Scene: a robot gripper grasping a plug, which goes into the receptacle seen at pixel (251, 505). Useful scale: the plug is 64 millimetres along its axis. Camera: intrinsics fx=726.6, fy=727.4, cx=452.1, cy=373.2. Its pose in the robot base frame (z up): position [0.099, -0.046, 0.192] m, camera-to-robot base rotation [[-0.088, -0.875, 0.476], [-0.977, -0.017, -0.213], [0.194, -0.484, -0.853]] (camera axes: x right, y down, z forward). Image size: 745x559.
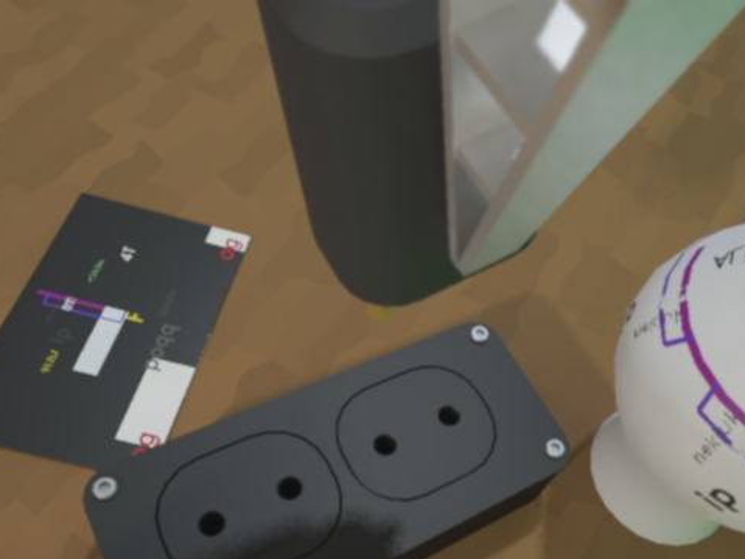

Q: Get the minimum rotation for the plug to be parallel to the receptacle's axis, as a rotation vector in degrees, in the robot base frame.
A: [10, 1, 0]
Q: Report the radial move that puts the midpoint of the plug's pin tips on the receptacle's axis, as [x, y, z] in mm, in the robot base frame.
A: [-16.7, 31.9, 0.0]
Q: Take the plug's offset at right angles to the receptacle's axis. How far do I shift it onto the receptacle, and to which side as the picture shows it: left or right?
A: 30.1 mm to the left
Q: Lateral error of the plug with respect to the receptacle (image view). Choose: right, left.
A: Right
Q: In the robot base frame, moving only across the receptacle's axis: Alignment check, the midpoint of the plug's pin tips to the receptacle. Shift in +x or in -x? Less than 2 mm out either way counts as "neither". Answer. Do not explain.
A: -x
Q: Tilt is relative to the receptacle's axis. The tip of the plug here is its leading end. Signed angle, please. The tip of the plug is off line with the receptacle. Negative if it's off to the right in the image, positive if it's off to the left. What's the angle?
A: -10.0°
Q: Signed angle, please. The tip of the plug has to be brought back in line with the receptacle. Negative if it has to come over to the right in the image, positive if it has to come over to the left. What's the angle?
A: 10.0°
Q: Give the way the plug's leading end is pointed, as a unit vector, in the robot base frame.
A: [0.02, -0.18, -0.98]
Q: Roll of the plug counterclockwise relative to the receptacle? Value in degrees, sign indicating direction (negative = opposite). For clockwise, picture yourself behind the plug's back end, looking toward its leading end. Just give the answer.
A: 0.0
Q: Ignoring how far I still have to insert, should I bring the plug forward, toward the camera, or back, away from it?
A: I should bring it forward.
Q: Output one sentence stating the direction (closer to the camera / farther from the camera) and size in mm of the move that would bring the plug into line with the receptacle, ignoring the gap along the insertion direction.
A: Move it 19.8 mm closer to the camera.
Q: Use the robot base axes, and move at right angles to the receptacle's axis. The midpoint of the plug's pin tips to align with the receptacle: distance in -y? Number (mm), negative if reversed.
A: -31.9
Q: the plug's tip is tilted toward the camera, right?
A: no
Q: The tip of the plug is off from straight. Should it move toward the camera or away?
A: toward
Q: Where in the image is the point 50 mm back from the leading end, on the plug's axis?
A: (423, 45)
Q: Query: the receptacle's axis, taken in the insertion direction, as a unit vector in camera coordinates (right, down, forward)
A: [-0.19, 0.48, 0.85]
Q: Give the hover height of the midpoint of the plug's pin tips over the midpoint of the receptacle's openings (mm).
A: 65.0 mm
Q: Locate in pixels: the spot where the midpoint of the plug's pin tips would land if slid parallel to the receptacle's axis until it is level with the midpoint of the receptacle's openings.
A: (385, 439)
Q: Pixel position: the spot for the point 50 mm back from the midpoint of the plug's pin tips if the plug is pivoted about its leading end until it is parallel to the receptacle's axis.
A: (498, 41)
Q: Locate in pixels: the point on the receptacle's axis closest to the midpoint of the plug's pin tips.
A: (234, 368)
